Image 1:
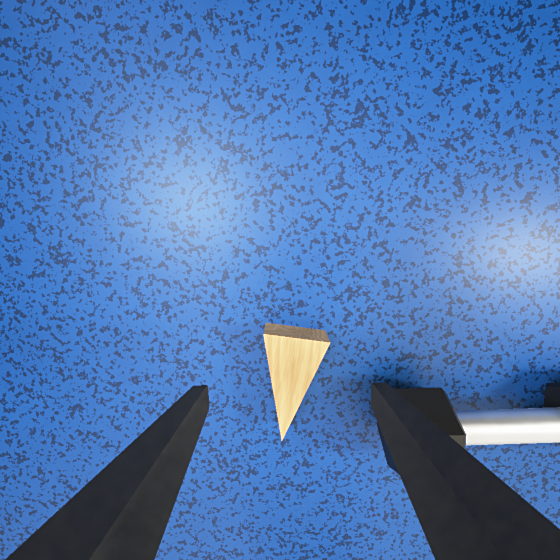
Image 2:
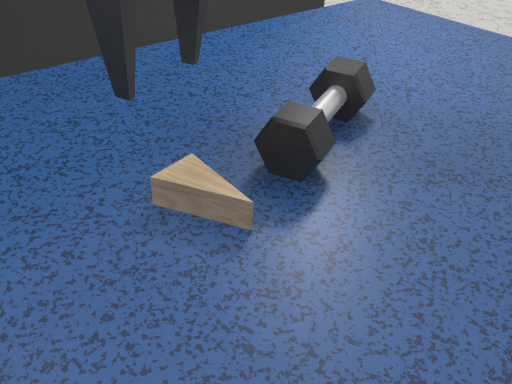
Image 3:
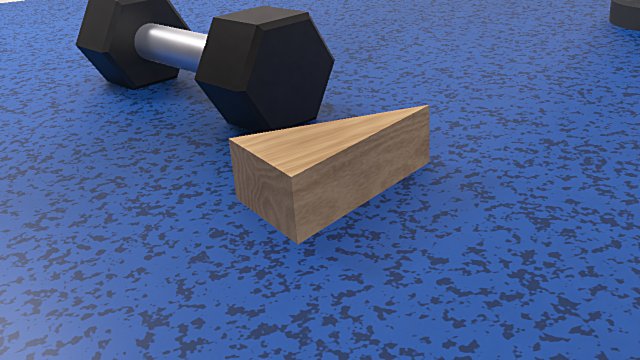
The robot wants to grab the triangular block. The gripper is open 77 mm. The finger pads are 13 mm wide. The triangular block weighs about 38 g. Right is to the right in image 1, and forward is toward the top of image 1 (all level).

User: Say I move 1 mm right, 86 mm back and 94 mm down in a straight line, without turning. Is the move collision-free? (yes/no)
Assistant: yes
